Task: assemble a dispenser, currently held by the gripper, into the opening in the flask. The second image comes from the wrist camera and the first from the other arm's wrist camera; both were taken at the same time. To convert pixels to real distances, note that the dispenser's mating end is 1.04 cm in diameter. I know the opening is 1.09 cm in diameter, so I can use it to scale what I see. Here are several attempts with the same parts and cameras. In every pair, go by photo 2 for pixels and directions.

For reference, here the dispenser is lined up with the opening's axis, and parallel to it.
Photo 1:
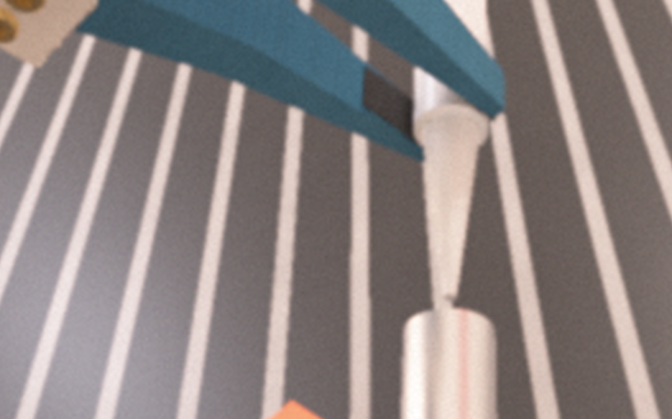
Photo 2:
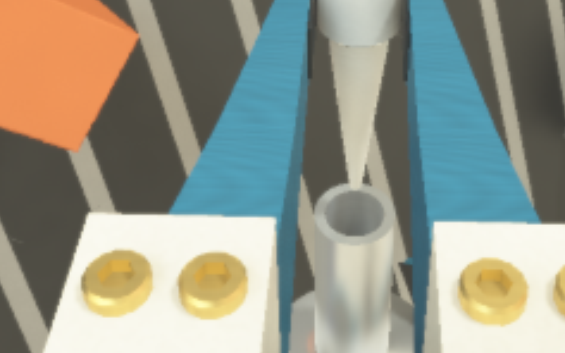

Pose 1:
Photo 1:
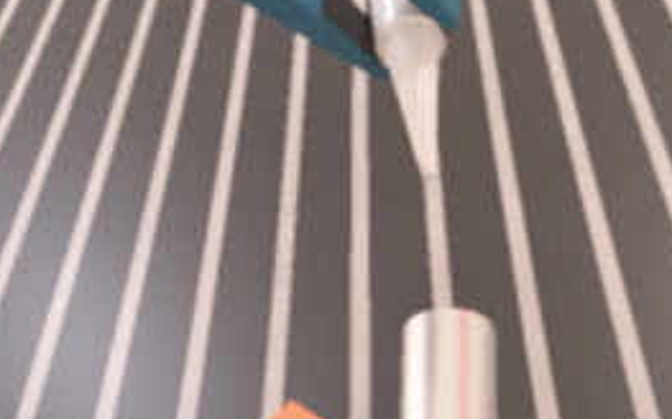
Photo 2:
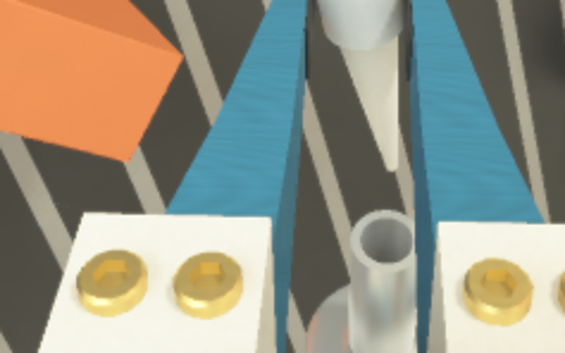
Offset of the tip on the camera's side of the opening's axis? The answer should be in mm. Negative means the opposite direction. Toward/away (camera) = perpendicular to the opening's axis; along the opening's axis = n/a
5.2
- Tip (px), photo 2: (392, 166)
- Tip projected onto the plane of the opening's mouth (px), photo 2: (386, 262)
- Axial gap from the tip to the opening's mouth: 29.8 mm

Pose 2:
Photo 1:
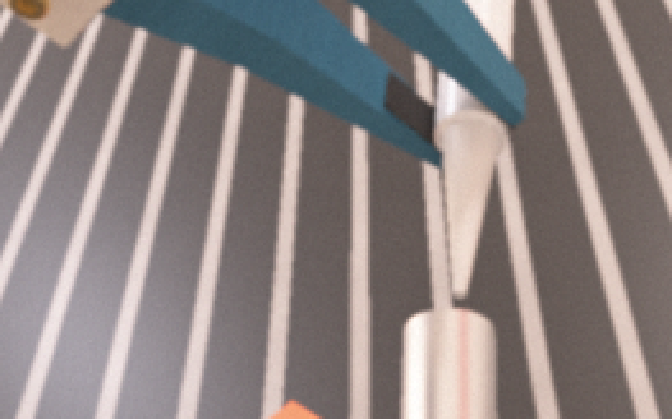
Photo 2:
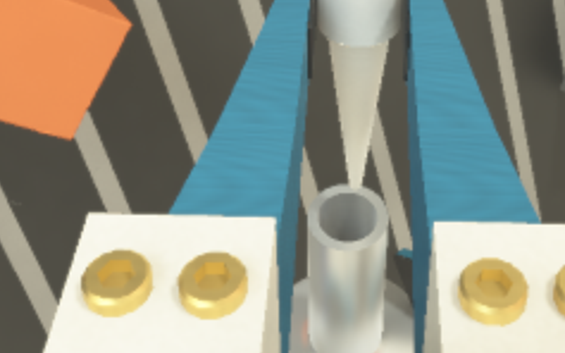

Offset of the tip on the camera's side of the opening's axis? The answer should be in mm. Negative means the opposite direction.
-1.0

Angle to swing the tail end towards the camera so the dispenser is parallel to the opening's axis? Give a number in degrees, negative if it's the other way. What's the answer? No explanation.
4.6
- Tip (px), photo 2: (355, 185)
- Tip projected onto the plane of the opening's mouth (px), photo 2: (354, 212)
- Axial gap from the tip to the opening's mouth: 7.6 mm

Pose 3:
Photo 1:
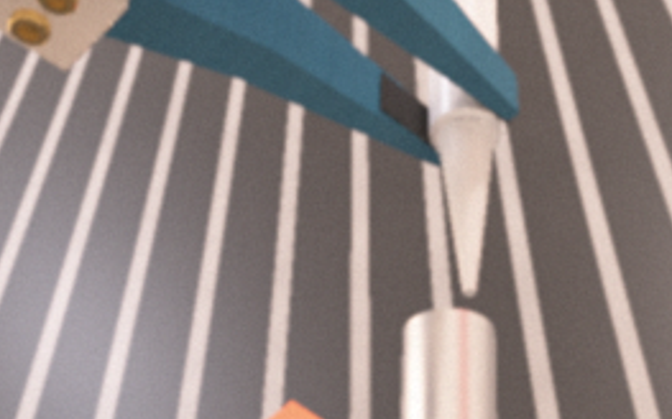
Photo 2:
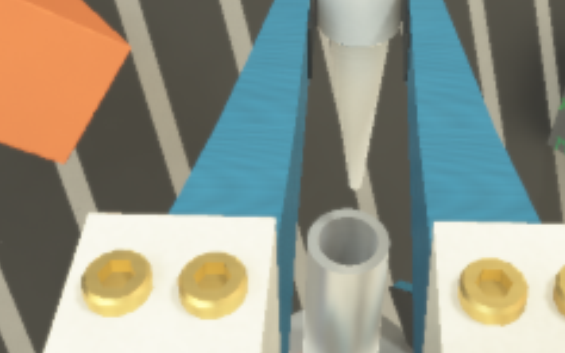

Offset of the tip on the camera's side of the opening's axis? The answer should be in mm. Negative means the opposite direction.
-4.2

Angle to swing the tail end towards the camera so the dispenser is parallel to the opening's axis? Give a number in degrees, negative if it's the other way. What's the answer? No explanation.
0.7
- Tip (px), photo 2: (355, 185)
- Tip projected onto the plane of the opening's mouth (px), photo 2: (352, 222)
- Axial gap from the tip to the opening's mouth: 9.8 mm

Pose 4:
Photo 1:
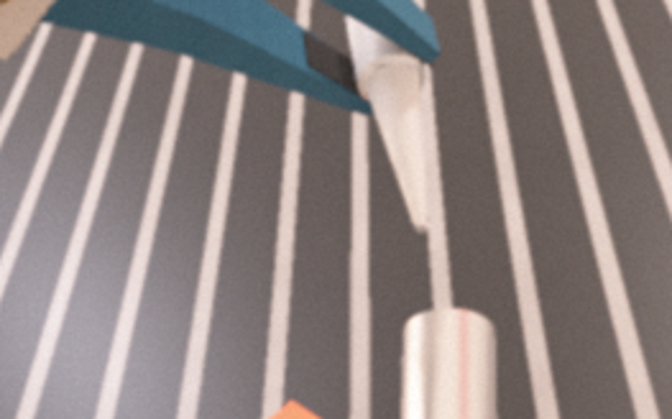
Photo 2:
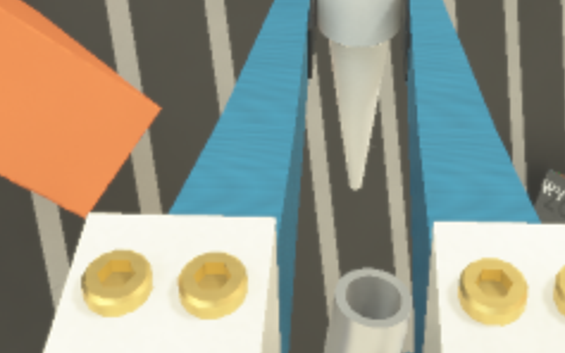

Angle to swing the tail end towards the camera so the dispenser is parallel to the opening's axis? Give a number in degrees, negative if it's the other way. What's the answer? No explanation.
-7.9
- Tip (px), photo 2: (355, 185)
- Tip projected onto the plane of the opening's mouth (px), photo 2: (335, 291)
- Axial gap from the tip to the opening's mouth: 25.4 mm

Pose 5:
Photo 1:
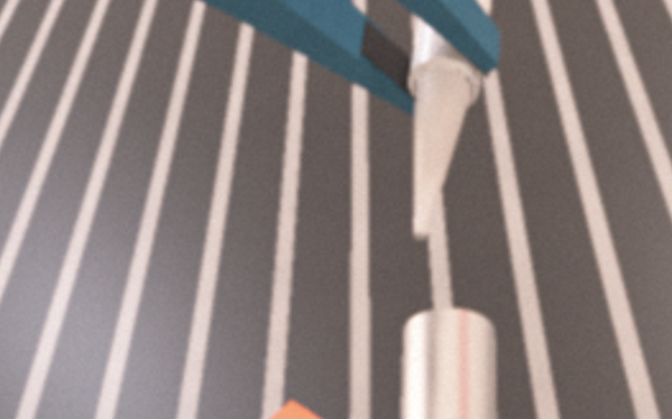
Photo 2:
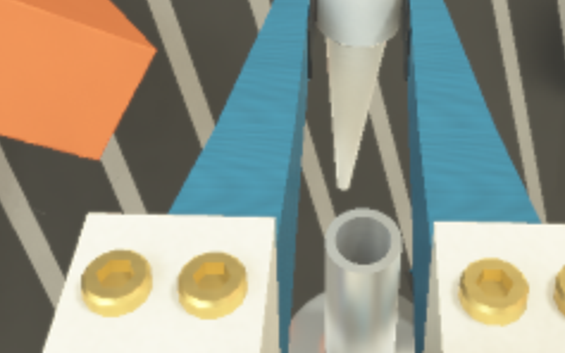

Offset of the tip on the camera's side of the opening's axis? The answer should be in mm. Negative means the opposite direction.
3.2

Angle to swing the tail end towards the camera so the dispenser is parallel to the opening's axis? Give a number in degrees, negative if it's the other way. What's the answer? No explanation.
5.4
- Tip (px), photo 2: (343, 185)
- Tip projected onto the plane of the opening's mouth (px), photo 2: (342, 254)
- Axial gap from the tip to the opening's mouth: 20.1 mm
